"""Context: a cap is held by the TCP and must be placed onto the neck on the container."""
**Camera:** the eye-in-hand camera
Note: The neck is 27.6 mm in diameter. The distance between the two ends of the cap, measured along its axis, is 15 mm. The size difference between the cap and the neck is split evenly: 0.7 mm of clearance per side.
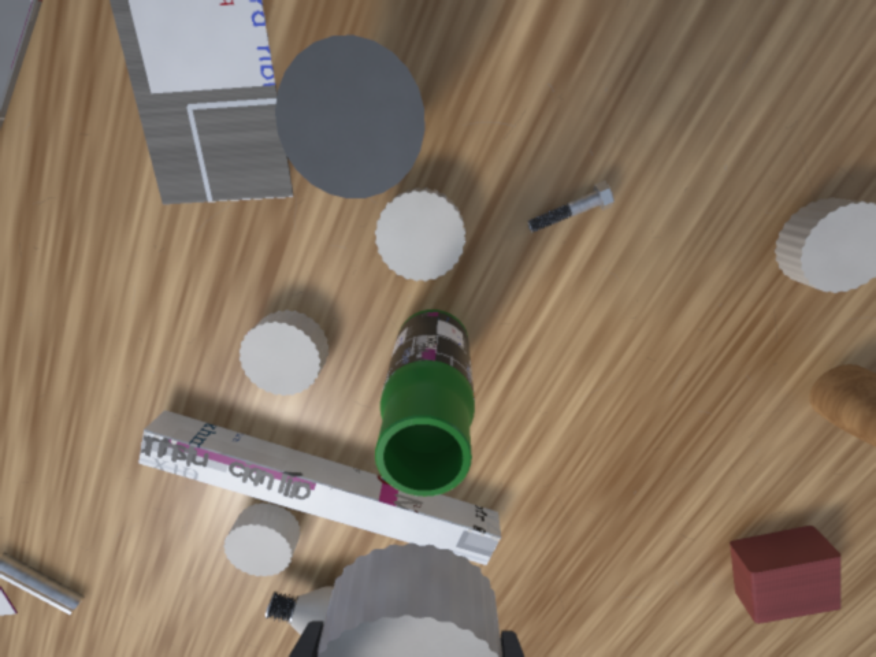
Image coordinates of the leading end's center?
(413,605)
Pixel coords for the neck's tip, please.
(423,458)
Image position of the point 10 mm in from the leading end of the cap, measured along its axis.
(410,653)
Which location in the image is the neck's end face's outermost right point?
(469,462)
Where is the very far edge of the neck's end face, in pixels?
(420,496)
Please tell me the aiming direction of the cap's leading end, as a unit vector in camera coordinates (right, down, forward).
[0.00, -0.37, 0.93]
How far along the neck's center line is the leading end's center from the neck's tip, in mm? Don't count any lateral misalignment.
39.8 mm
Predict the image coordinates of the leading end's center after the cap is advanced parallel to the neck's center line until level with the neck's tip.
(423,480)
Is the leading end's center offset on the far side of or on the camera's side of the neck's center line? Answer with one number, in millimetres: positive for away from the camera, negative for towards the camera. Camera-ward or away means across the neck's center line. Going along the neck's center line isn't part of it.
+7.4
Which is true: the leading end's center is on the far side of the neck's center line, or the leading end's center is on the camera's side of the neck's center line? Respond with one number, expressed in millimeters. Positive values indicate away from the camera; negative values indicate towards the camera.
+7.4
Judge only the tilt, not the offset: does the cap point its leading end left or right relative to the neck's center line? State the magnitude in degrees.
1 degree left
